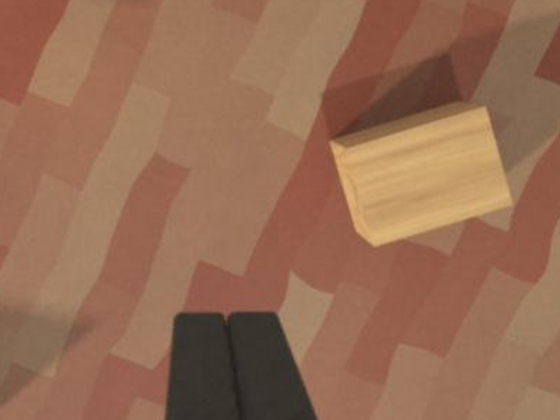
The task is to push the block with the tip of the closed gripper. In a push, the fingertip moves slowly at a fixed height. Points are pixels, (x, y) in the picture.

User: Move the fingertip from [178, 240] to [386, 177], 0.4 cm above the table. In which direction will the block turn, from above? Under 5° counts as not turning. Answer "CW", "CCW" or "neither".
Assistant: neither
